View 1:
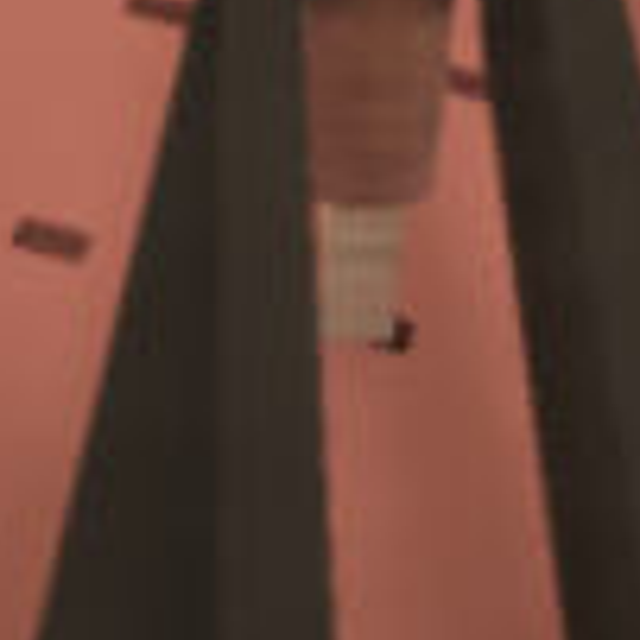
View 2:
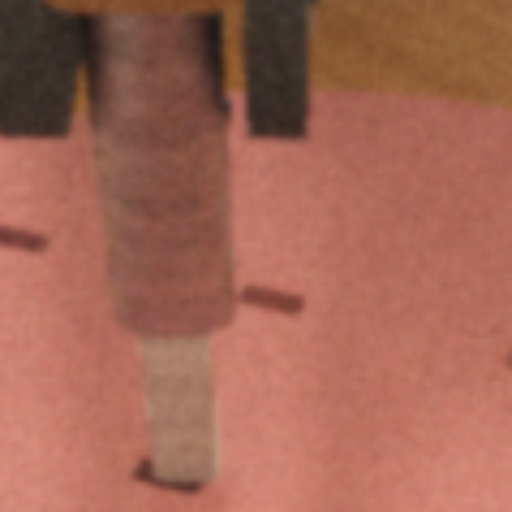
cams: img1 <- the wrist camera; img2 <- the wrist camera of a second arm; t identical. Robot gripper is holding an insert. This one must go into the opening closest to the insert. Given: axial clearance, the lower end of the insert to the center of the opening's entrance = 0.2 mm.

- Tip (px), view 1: (353,331)
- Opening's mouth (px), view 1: (372,328)
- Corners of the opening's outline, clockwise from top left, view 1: (338,301), (417,323), (406,355), (327,333)
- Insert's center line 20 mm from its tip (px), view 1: (372,96)
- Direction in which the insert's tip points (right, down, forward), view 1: [0.00, 0.74, 0.67]
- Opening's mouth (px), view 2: (169,476)
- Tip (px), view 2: (187,470)
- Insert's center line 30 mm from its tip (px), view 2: (154,73)
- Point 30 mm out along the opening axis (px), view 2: (148,58)
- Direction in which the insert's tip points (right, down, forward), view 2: [-0.01, 0.63, 0.78]
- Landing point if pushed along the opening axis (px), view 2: (187,473)
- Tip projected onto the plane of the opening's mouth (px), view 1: (352,333)
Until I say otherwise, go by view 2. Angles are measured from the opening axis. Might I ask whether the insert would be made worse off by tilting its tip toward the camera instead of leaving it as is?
No
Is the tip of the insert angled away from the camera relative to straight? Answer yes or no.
yes
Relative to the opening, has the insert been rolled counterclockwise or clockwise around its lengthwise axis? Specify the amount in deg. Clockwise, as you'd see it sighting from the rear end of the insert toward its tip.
Counterclockwise, 19 degrees
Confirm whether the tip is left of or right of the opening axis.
Right
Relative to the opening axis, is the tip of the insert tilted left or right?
Right
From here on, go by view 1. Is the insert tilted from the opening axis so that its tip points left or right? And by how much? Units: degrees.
Left, 1 degree
